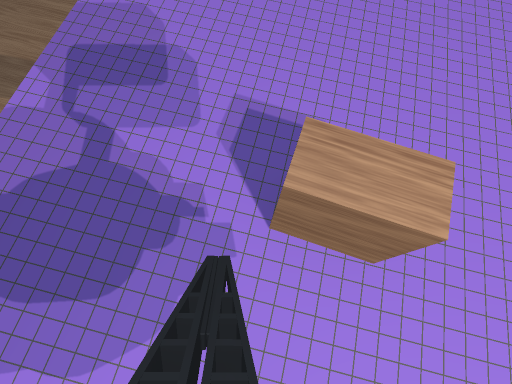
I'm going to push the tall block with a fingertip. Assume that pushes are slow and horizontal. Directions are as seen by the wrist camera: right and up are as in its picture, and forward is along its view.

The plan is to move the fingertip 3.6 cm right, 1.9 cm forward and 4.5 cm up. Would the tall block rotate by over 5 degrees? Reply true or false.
true

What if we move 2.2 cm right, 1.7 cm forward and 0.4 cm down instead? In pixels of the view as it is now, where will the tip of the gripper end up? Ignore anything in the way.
[271, 262]

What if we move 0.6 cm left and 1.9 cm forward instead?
[210, 252]

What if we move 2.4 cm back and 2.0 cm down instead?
[208, 346]

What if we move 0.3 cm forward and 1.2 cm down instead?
[219, 289]
